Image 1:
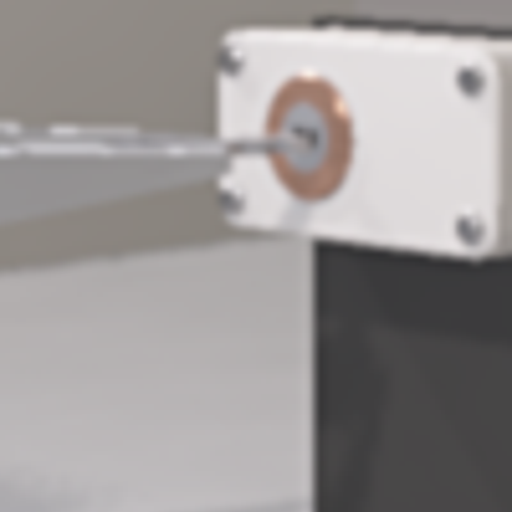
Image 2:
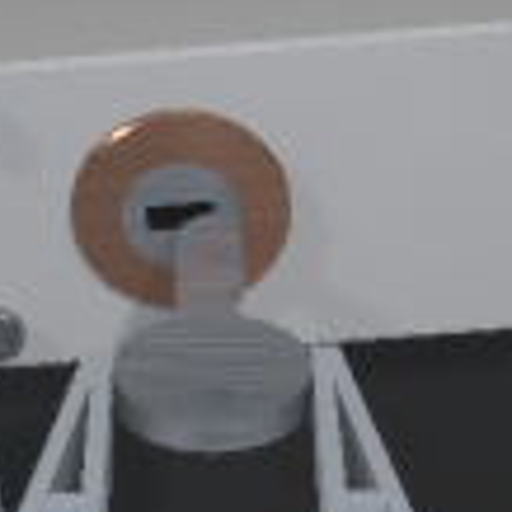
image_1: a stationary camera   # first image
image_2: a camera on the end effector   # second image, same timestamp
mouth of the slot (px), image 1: (304, 137)
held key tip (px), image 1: (310, 142)
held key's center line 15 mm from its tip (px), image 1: (248, 146)
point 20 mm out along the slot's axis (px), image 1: (222, 143)
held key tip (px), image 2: (210, 225)
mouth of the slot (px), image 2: (180, 216)
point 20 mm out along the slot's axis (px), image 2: (179, 306)
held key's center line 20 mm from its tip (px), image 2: (211, 317)
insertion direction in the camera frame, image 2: [0.00, -0.50, 0.87]
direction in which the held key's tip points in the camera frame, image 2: [0.00, -0.50, 0.87]
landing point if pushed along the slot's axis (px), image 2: (210, 218)
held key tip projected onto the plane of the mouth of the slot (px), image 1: (316, 142)
